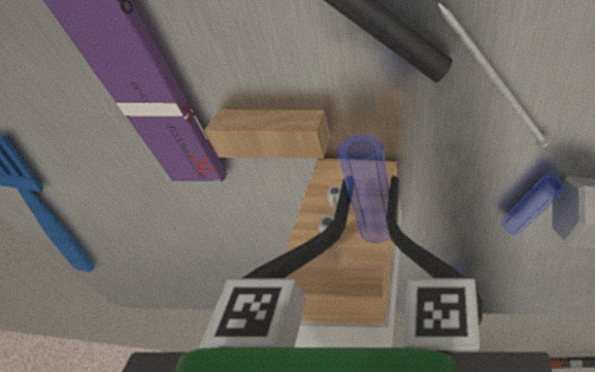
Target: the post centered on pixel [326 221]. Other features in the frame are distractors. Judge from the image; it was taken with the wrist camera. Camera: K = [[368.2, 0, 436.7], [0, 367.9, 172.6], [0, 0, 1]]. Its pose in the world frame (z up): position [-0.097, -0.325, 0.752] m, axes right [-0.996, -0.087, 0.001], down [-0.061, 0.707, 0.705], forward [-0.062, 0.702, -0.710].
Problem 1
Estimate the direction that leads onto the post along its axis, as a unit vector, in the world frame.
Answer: [-0.02, 1.00, 0.00]
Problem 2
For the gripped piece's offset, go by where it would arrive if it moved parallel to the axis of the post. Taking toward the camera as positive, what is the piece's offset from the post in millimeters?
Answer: 9.7 mm
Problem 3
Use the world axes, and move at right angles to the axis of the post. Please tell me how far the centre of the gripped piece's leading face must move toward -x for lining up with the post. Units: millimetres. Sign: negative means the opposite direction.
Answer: -19.2
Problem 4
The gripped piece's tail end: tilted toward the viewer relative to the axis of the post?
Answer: yes
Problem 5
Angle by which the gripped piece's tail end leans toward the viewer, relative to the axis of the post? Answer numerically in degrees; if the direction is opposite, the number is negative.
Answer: 2
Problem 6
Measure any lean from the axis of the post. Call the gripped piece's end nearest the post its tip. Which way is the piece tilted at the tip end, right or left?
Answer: Right
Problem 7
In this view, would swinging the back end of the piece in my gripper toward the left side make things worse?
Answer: Yes
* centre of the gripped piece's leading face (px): [377, 228]
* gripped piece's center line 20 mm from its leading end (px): [369, 193]
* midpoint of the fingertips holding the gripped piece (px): [372, 179]
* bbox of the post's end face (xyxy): [318, 215, 335, 227]
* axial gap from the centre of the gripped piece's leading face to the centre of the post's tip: 2.6 mm
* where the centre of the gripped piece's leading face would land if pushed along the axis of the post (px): [377, 232]
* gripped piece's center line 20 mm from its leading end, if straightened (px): [373, 191]
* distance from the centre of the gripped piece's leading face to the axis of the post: 19.7 mm
